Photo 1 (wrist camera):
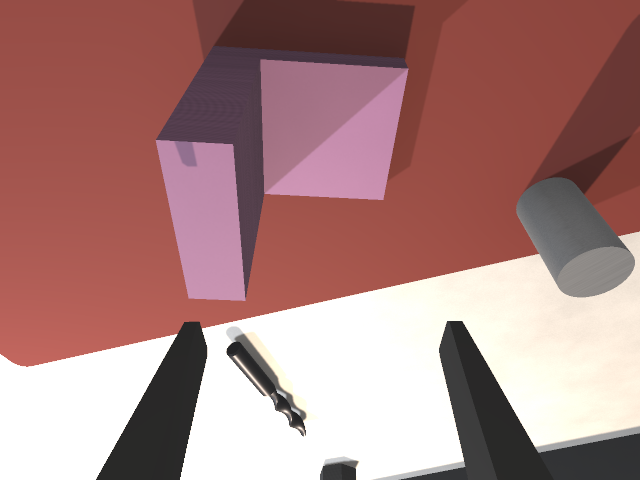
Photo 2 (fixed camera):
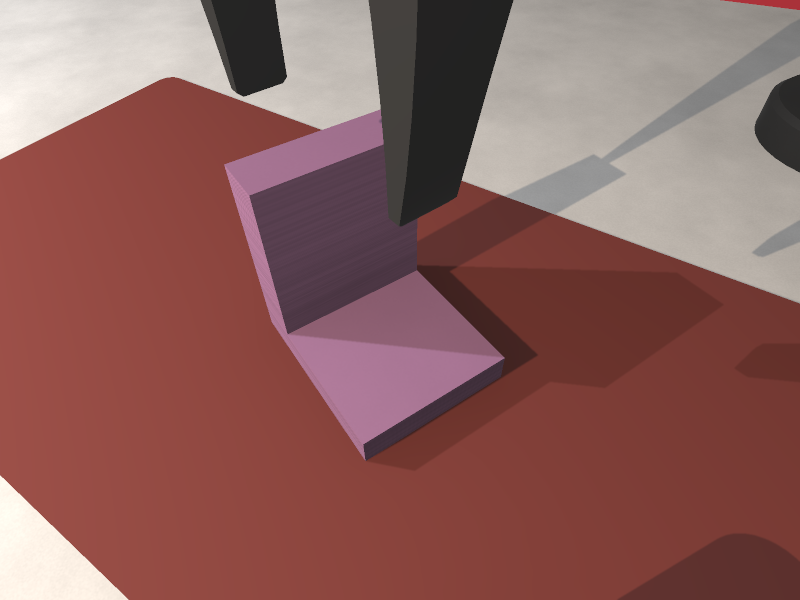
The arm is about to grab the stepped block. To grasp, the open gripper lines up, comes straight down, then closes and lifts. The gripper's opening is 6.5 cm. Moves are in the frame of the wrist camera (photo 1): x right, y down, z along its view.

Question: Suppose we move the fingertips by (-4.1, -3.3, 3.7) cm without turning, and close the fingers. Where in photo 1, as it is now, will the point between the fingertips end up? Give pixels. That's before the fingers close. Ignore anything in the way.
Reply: (208, 220)

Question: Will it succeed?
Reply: Yes
